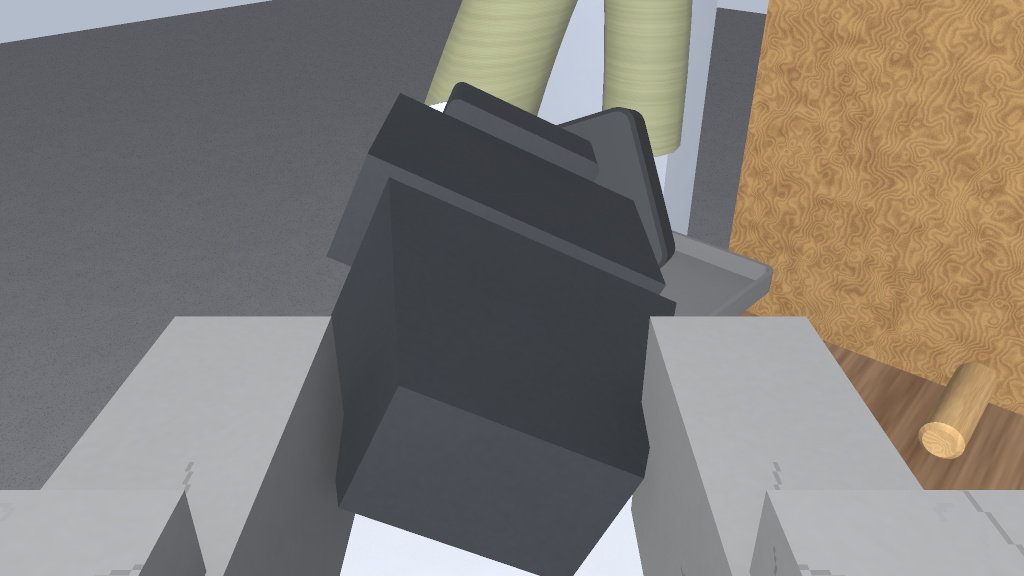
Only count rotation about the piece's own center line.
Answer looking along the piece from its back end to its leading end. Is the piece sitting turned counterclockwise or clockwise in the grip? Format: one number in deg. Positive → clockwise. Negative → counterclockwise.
25
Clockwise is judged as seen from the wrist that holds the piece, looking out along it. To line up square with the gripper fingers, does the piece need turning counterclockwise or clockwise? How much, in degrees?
Counterclockwise, 25°
